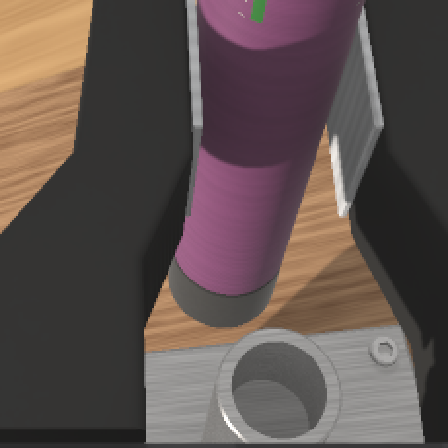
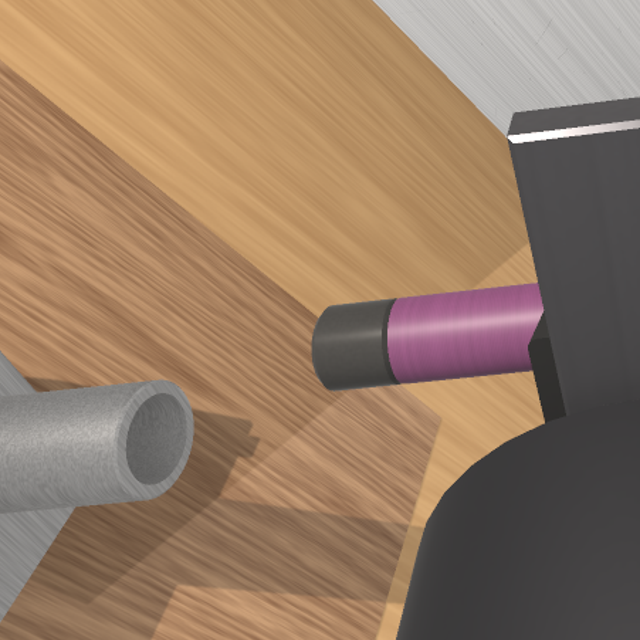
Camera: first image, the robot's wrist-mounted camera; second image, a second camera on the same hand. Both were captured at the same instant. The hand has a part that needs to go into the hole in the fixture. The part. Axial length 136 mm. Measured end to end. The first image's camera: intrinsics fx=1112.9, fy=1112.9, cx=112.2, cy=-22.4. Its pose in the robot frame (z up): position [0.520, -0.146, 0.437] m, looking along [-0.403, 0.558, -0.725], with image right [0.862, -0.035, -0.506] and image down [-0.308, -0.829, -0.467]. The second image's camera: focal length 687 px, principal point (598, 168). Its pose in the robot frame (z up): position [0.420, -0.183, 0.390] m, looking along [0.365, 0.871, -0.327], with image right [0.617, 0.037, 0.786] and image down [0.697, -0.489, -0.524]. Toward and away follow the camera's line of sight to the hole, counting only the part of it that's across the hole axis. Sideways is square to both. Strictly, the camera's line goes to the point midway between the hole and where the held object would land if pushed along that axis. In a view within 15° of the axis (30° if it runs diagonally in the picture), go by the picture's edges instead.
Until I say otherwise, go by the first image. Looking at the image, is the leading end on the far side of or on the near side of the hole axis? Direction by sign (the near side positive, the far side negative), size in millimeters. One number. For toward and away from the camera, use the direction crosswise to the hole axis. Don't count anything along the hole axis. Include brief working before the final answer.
The first image: leading end at (220, 278), hole at (279, 389)
The second image: leading end at (329, 348), hole at (158, 437)
Let g be the gap along the axis, d the offset away from the first image's camera, and s the offset to the right in the first image
s ≈ -13.0 mm
In the first image it looks 9.9 mm out along the axis: 0.31 g + 0.95 d + 0.1 s = 9.9
In the second image it looks 24.6 mm out along the axis: 0.81 g + 0.54 d + 0.24 s = 24.6
Solving: g = 33.7 mm, d = 0.8 mm
Final answer: -0.8

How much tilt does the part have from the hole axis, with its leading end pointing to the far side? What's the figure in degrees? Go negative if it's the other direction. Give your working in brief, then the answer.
If it were straight, the part would be seen about 22° from end-on
It's seen about 22° from end-on
Its back end leans 22 - 22 = 0°
Final answer: 0
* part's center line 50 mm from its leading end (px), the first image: (257, 99)
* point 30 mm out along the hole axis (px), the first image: (304, 326)
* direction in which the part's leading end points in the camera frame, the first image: [0.00, 0.59, 0.81]
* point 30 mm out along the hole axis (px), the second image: (317, 422)
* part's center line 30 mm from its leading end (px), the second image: (494, 330)
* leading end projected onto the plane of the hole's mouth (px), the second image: (147, 367)
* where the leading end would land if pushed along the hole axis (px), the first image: (204, 355)
